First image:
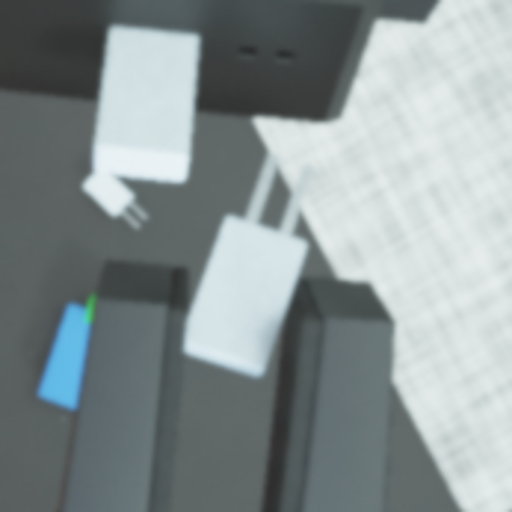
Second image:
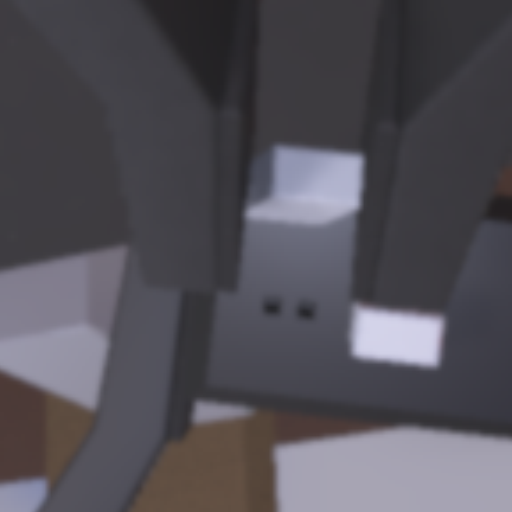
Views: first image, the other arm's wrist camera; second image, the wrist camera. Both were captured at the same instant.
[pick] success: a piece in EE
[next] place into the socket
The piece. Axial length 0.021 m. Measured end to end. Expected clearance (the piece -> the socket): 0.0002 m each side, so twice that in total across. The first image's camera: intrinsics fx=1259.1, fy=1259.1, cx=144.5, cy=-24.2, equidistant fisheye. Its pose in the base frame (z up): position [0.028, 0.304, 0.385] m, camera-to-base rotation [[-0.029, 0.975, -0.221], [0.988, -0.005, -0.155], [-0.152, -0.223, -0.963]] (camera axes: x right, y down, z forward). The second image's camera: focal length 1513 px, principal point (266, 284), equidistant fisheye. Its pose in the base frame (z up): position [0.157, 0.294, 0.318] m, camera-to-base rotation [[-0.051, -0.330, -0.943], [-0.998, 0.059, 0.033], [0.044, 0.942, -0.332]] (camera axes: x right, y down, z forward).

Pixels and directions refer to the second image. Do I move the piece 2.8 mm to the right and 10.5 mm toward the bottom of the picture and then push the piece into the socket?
Not yet. Swing the piece's tail end 16.0 degrees to the left and 10.6 degrees toward the bottom of the picture, pivoting on its tip. Then make that move, and push it straight in.
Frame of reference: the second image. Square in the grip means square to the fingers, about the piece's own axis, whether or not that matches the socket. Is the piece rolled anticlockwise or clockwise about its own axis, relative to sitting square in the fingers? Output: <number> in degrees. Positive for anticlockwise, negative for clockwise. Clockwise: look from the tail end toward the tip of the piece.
1.6
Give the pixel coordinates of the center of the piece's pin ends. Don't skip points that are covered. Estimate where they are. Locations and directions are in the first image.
(291, 161)
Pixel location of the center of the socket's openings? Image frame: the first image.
(266, 54)
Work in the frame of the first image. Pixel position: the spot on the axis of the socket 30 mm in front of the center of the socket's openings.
(250, 358)
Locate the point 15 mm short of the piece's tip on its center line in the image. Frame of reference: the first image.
(241, 303)
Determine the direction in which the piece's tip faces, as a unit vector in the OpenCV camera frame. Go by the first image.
[0.35, -0.85, 0.40]
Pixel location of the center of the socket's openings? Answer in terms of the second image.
(289, 307)
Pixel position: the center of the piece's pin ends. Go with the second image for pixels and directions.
(260, 208)
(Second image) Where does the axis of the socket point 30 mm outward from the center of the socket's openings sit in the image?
(284, 349)
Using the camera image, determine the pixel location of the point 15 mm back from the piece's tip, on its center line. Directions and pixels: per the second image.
(301, 185)
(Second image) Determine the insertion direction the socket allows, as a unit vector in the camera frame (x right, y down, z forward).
[0.03, -0.10, 0.99]
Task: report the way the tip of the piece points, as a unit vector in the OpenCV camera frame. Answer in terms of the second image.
[-0.25, 0.09, 0.96]
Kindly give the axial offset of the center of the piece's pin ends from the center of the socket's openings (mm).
5.4 mm
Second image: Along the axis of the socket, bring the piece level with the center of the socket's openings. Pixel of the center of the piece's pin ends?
(261, 205)
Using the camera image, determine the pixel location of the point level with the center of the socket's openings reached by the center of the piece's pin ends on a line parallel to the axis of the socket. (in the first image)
(292, 114)
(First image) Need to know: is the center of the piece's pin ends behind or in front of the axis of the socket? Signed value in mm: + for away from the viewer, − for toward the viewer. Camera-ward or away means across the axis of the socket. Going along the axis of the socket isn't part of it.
10.5
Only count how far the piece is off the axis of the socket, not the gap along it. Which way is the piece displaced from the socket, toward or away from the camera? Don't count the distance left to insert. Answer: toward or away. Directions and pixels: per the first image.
away
